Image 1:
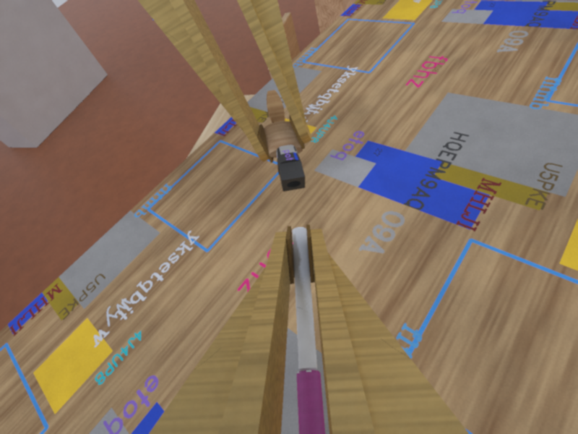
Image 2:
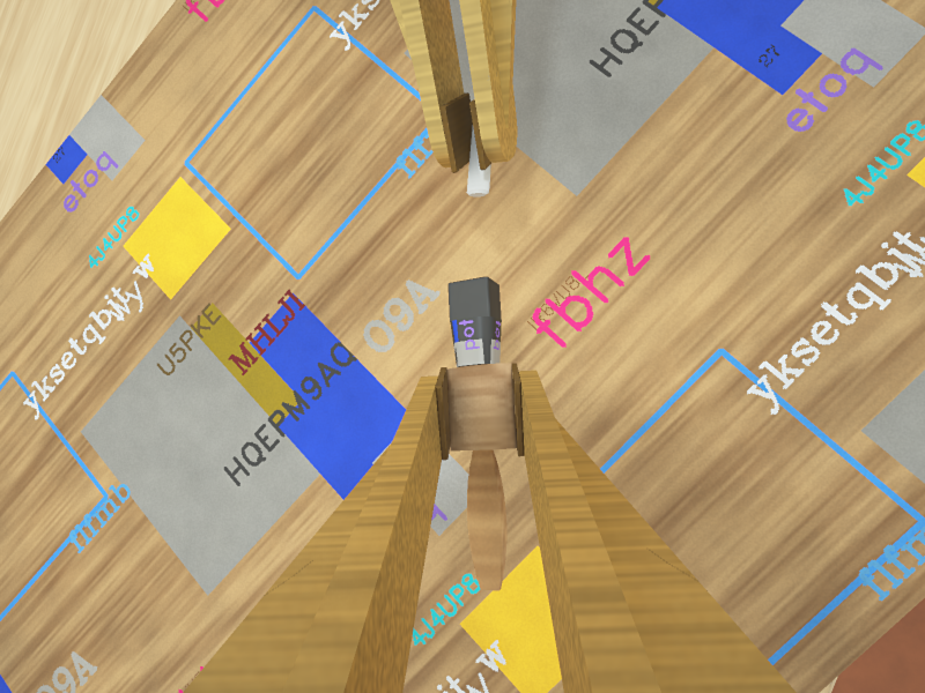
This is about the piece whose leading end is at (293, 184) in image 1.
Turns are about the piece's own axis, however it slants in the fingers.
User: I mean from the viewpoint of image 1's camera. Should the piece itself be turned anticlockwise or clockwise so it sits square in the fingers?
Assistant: anticlockwise
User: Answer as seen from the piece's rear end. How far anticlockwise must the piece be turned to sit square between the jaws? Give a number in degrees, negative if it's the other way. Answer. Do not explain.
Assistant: -20
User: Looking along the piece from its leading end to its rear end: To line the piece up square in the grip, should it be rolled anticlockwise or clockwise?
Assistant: anticlockwise
